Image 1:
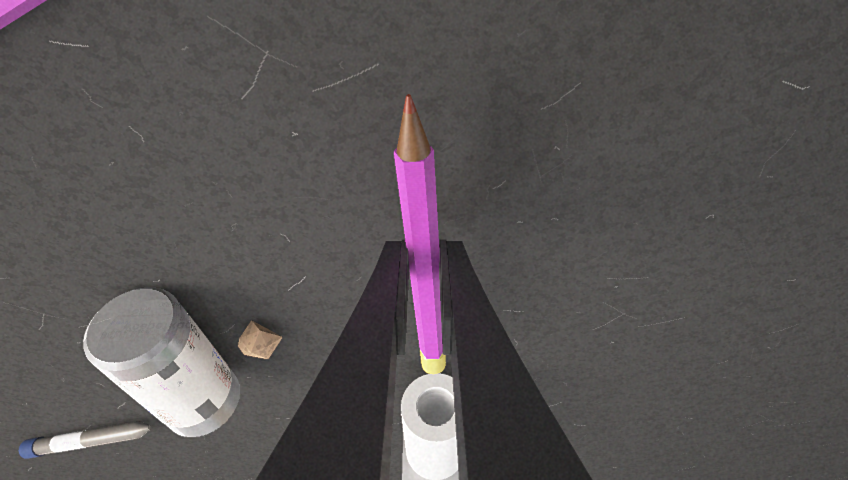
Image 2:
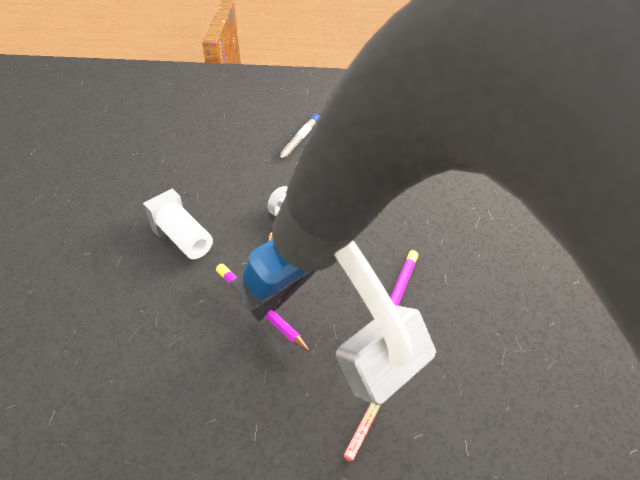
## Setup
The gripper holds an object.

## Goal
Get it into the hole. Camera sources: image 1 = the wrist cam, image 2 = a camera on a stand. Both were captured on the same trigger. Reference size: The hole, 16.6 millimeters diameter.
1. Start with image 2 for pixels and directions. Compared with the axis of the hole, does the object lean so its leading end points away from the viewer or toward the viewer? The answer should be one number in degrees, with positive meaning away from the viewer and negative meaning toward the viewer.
-1.4

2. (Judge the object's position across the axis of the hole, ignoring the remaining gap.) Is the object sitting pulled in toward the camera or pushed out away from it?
Pushed out away from the camera, 4.3 mm.

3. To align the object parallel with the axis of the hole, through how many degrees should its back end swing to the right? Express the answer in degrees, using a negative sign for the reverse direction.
-2.2
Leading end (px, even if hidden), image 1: (433, 364)
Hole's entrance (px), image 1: (436, 406)
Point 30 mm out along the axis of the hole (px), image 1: (436, 376)
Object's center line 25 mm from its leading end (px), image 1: (430, 332)
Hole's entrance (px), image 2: (199, 246)
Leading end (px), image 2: (219, 267)
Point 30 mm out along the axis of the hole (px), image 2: (216, 263)
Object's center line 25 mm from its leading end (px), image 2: (235, 282)
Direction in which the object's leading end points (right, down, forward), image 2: [-0.70, -0.54, 0.48]
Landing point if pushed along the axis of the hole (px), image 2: (200, 248)
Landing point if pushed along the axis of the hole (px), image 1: (433, 396)

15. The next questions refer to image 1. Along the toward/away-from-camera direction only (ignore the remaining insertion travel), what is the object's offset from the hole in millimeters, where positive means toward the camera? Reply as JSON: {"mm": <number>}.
{"mm": -4.2}

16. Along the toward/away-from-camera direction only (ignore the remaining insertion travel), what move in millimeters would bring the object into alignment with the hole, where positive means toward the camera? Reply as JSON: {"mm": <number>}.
{"mm": 4.2}
